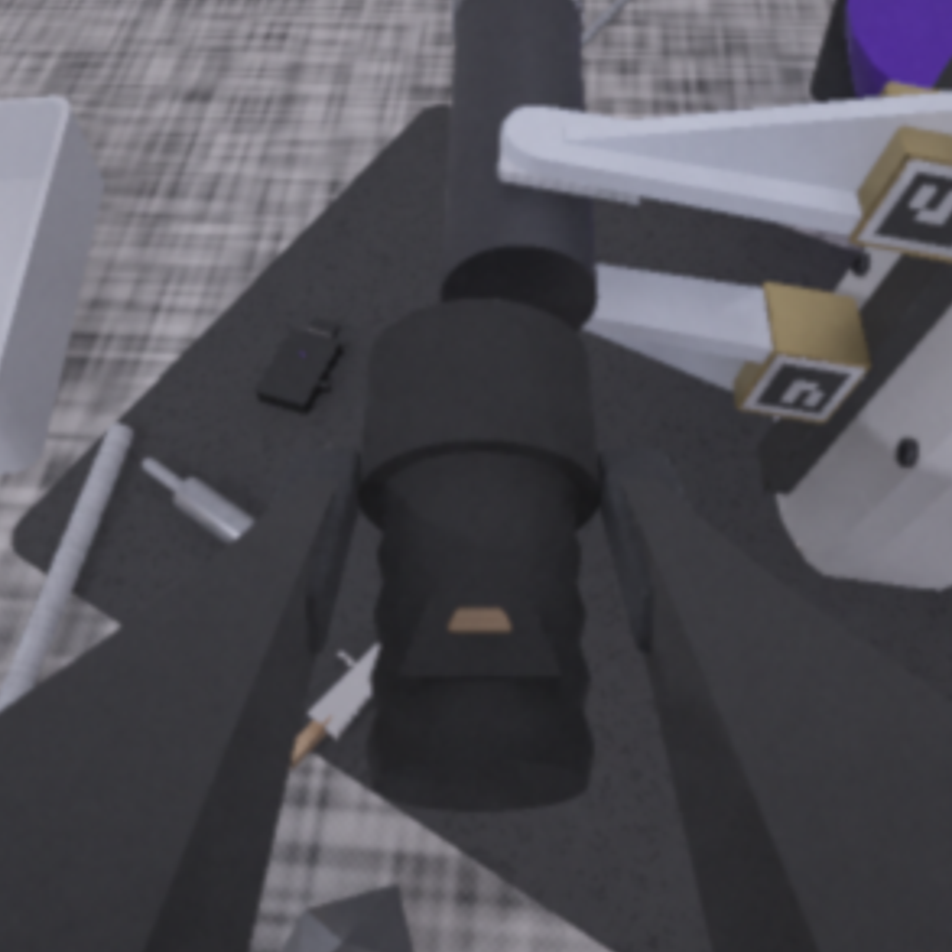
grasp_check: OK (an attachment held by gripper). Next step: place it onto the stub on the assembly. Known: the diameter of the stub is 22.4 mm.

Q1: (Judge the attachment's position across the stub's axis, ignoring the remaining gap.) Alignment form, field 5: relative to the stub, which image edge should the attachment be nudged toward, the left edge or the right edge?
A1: Right edge
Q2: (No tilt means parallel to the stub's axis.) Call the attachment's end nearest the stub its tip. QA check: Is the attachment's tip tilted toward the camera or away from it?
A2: The tip is tilted 2° toward the camera.
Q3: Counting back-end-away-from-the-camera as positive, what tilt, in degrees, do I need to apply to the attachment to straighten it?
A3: -2 degrees
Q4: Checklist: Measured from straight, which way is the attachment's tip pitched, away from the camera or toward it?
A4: The tip is pitched 2° toward the camera.
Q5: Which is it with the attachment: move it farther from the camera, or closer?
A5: Move it closer to the camera, 2.2 mm.
